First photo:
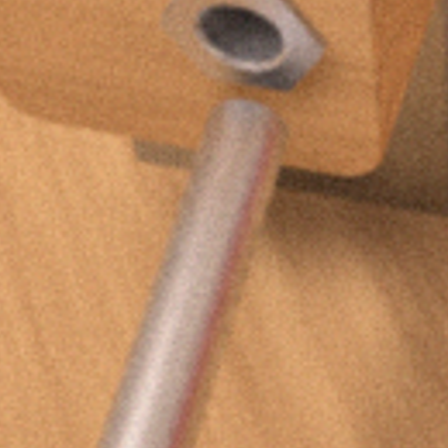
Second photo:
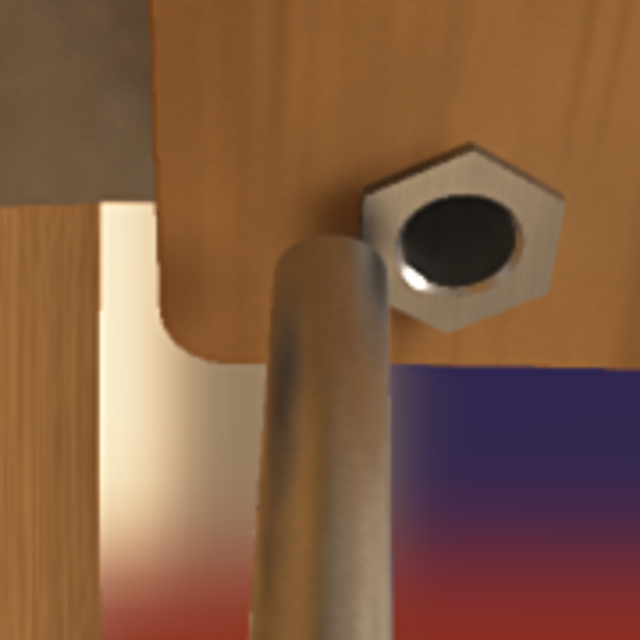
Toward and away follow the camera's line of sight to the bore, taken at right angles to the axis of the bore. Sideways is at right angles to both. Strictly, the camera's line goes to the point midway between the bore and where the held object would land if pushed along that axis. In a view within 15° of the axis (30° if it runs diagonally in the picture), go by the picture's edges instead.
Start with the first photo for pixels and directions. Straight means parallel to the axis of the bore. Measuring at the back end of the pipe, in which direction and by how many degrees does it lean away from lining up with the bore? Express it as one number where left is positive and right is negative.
-4°

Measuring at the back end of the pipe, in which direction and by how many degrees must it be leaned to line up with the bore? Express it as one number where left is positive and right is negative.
+4°

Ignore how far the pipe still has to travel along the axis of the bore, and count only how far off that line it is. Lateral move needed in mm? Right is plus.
-6 mm

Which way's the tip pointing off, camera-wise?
Toward the camera.

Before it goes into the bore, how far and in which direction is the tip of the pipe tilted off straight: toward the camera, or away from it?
3° toward the camera

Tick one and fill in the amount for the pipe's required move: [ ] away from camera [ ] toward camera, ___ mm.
Toward camera, 14 mm

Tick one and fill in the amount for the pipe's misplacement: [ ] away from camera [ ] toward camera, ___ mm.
Away from camera, 14 mm
